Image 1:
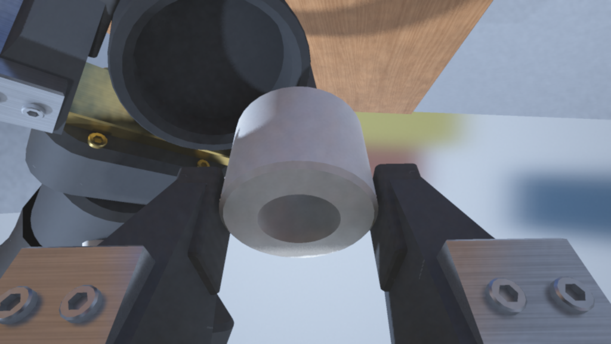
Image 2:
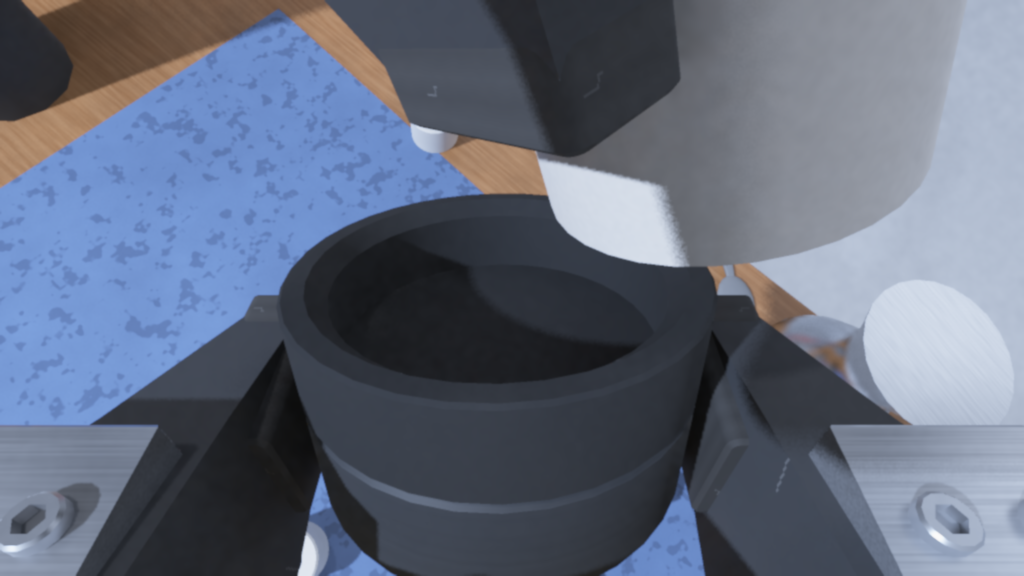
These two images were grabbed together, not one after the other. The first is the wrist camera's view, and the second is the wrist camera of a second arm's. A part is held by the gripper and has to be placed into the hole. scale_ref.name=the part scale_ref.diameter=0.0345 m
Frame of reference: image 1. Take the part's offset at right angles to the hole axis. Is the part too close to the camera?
No.

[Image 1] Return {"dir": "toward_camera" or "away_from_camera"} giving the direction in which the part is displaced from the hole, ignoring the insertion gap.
{"dir": "away_from_camera"}

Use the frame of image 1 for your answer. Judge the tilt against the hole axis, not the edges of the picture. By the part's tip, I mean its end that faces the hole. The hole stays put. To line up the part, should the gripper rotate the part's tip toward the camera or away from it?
Rotate the tip 7° toward the camera.

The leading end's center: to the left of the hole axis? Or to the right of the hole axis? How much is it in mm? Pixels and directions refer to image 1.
Right, 13.3 mm

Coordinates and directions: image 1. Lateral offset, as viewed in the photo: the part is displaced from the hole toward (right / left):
Right
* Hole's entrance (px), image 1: x=221, y=81
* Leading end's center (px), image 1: x=299, y=142
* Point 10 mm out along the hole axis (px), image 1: x=227, y=104
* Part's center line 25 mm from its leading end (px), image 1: x=299, y=217
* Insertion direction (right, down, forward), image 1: [-0.33, -0.73, 0.60]
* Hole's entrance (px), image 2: x=498, y=262
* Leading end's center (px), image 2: x=716, y=158
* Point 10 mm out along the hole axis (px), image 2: x=496, y=177
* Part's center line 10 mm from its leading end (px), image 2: x=710, y=57
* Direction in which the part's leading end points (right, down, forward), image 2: [0.29, 0.74, 0.60]
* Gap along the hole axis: 12.3 mm
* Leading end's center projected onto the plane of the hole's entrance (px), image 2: x=695, y=266
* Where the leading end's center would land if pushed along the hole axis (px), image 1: x=286, y=115
